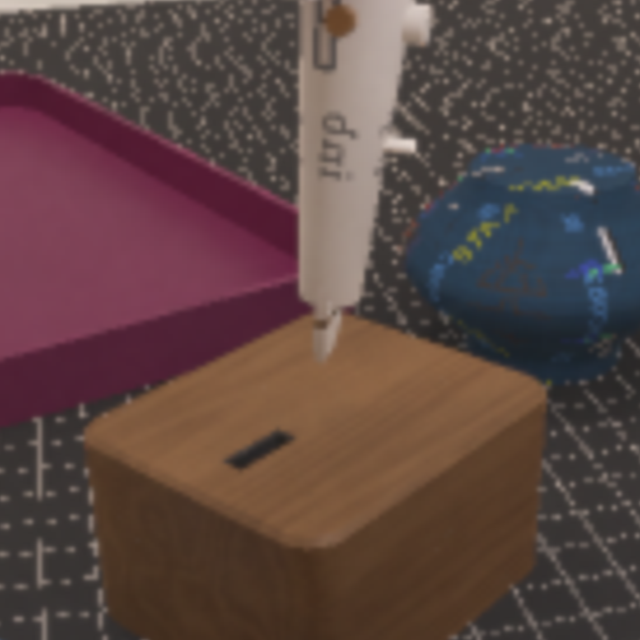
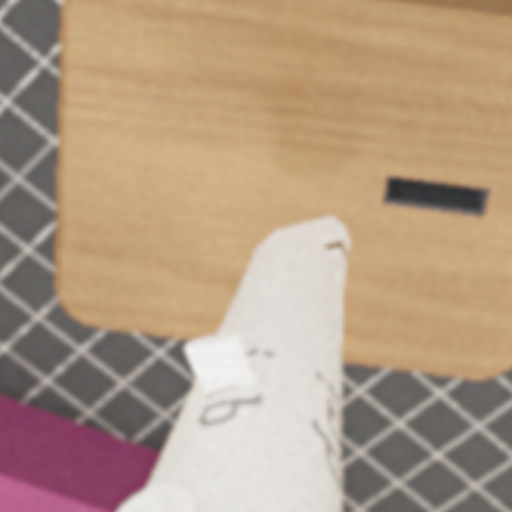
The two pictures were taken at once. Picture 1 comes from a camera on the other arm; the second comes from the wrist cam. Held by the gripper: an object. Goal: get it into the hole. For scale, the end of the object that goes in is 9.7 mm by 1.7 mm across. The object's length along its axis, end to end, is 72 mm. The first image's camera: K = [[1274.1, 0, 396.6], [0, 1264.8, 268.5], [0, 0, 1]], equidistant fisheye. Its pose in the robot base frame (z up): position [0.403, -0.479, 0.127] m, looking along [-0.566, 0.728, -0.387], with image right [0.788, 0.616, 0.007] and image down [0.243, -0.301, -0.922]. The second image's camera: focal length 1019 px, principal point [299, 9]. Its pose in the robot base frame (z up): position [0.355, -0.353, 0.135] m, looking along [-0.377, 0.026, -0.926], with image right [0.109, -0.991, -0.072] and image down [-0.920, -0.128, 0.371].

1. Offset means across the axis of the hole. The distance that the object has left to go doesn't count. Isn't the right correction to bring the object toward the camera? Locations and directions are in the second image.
No

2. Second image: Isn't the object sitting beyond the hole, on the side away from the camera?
No

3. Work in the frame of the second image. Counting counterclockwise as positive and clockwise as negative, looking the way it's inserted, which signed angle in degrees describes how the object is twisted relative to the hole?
26°

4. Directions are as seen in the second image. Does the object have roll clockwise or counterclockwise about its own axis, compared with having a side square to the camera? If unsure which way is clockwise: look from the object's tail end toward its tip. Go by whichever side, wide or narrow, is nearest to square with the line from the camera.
Counterclockwise

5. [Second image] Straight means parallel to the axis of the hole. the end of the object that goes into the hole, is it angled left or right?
right

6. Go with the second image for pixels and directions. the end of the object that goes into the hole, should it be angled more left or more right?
left

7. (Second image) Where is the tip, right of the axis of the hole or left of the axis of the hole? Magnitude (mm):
Left, 14 mm

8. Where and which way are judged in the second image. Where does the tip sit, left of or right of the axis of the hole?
Left

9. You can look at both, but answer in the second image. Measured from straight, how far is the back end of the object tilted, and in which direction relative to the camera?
5°, toward the camera

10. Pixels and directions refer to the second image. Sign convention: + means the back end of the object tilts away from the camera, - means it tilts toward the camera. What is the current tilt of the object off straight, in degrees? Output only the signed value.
-5
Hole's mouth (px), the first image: [259, 449]
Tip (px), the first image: [325, 353]
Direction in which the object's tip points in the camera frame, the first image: [-0.10, 0.92, 0.39]
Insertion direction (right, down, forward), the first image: [-0.01, 0.92, 0.39]
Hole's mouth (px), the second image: [435, 196]
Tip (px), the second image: [306, 227]
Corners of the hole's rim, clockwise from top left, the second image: [390, 178], [485, 191], [481, 213], [386, 201]
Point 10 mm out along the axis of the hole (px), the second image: [440, 247]
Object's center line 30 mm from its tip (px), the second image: [263, 418]
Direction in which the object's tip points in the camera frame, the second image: [0.12, -0.29, 0.95]
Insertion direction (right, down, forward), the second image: [0.07, -0.37, 0.93]
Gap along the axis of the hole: 10 mm
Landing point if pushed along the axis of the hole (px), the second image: [311, 179]
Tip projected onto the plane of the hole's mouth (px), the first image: [326, 411]
